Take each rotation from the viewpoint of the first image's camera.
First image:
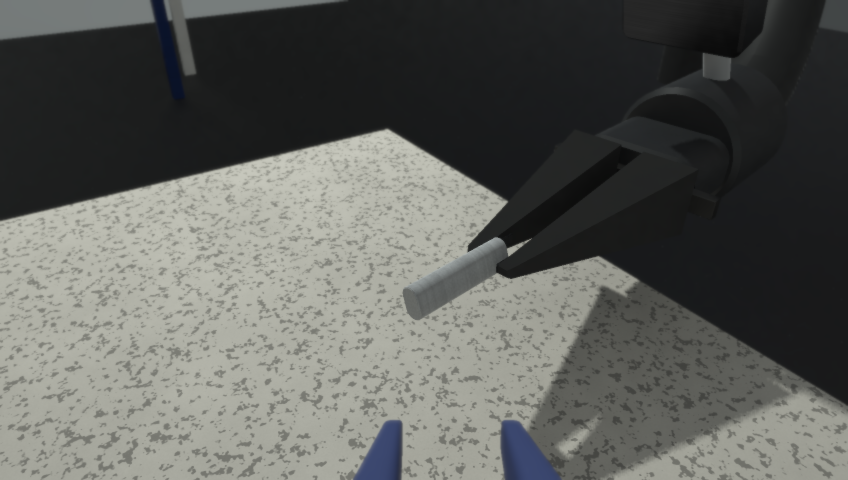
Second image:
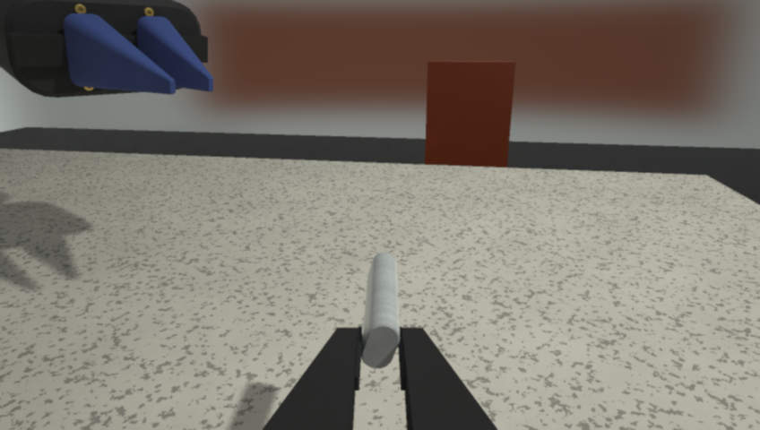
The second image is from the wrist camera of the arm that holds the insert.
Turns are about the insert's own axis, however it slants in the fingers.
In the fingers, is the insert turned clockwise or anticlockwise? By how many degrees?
Anticlockwise, 18.4 deg

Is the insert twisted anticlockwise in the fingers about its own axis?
Yes
